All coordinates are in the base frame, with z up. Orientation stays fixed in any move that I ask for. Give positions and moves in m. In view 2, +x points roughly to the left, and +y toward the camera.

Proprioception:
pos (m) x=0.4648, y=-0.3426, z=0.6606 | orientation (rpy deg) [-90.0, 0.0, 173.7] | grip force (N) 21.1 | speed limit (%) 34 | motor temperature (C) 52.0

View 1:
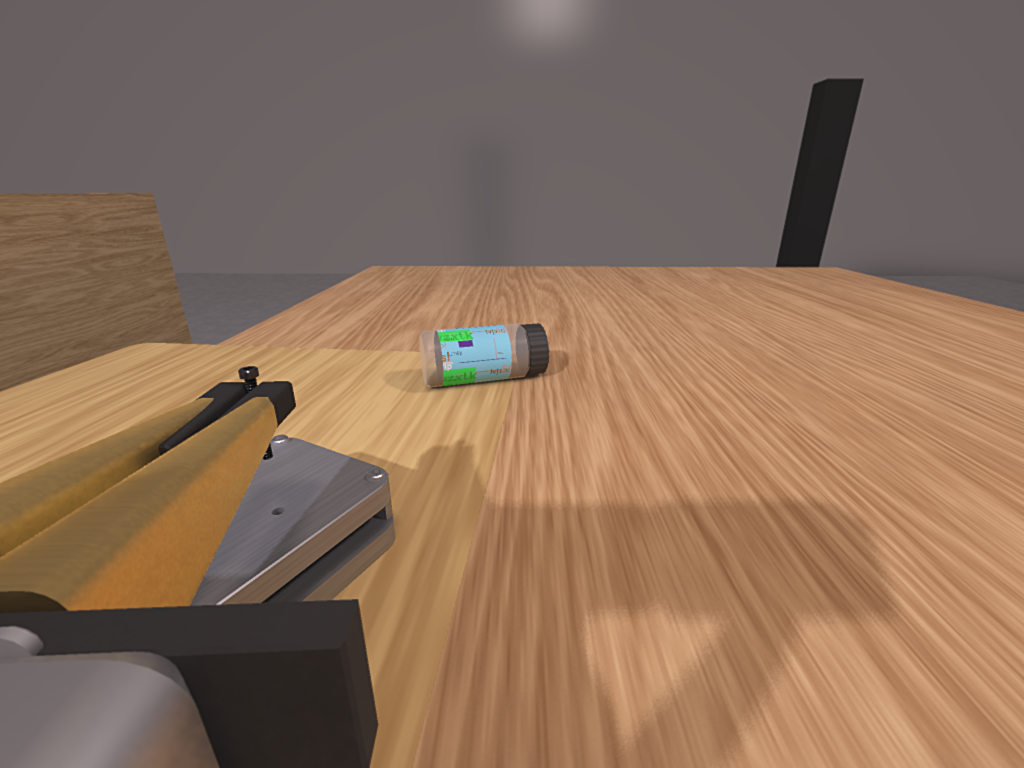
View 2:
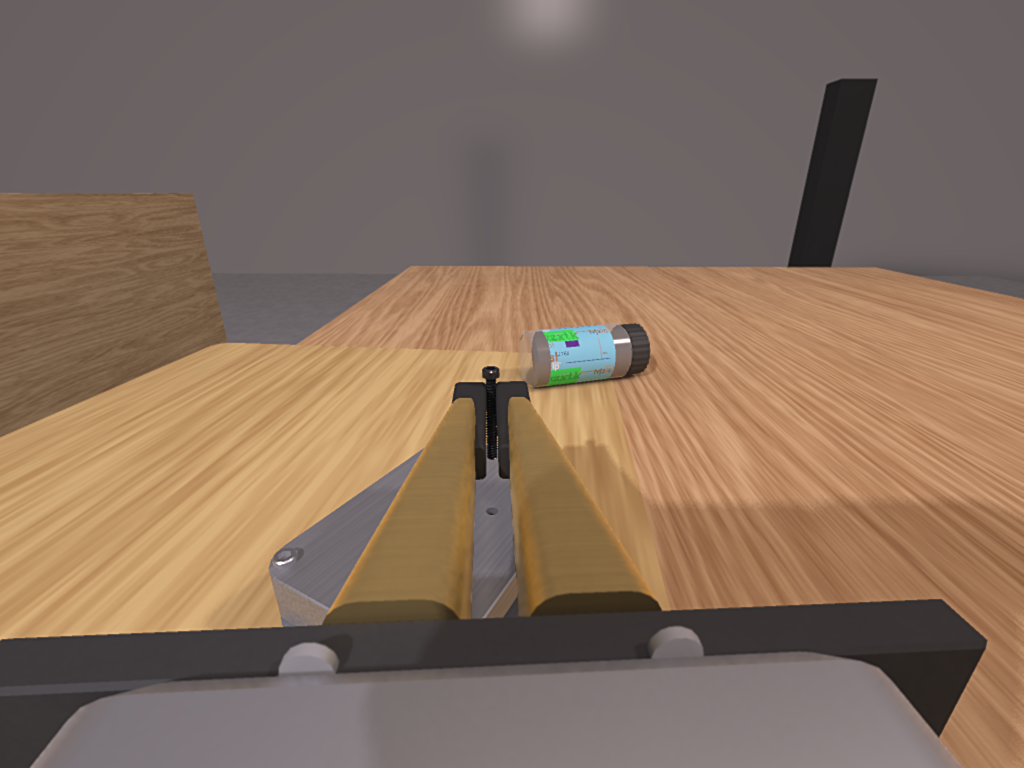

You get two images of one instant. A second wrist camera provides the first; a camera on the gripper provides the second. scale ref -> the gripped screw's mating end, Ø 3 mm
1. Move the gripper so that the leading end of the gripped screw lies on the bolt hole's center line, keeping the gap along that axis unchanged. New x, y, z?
x=0.4651, y=-0.3426, z=0.6606
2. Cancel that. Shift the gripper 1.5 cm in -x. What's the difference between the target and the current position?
x=-0.0150, y=0.0000, z=0.0000
